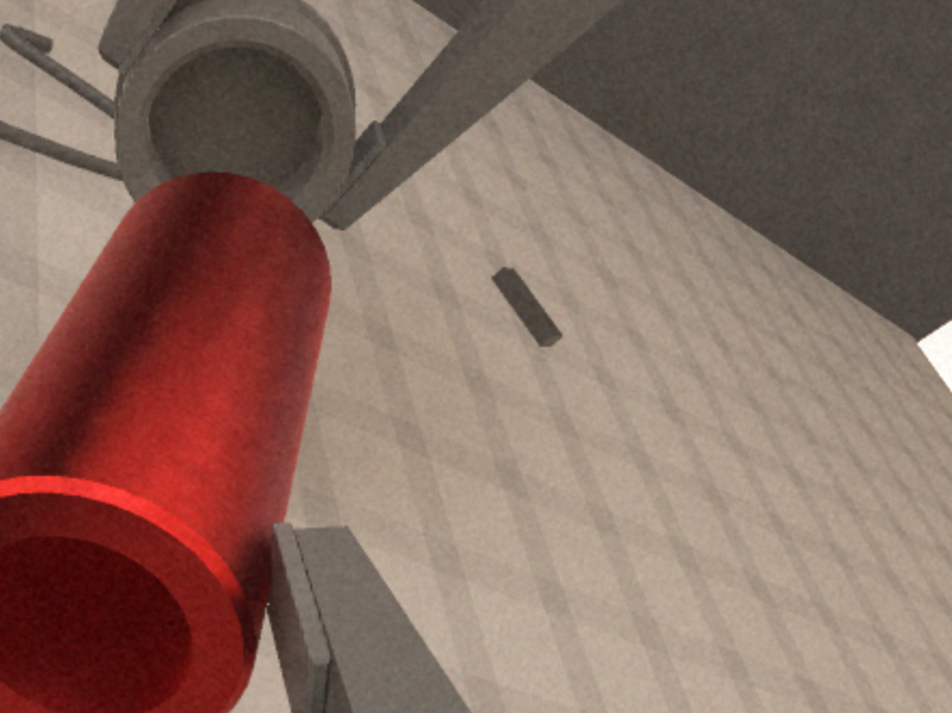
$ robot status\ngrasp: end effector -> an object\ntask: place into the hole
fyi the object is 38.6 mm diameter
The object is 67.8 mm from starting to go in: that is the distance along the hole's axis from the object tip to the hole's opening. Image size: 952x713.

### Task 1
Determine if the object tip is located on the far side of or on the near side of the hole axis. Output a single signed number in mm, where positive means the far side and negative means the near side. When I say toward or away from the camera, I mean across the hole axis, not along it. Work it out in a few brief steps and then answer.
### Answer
Tip at (217, 283), hole at (234, 142)
Gap along the axis ≈ 67.8 mm
Pushed straight in, it lands at (218, 140)
Its miss has a component of 1.6 px to the near side
Scale that way ≈ 4.52 px/mm
Offset = 1.6 / 4.52 = 0.4 mm
Final answer: -0.4

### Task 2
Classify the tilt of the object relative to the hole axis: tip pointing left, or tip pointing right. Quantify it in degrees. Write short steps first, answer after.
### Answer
Tip at (217, 283)
50 mm back along its center line: (154, 436)
If it were straight, that would be at (215, 452)
The difference has a component of 60.4 px left
At about 7.41 px/mm, that's 60.4 / 7.41 = 8.2 mm
Its tail end leans asin(8.2 / 50) = 9° that way, so its tip points right
Final answer: 9 degrees right

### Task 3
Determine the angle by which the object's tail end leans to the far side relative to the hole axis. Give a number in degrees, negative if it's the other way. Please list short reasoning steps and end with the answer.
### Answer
Tip at (217, 283)
50 mm back along its center line: (154, 436)
If it were straight, that would be at (215, 452)
The difference has a component of 13.3 px to the near side
At about 6.1 px/mm, that's 13.3 / 6.1 = 2.2 mm
Its tail end leans asin(2.2 / 50) = 3° that way, so its tip points to the far side
Final answer: -3
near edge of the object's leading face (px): (216, 171)
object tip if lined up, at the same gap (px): (237, 284)
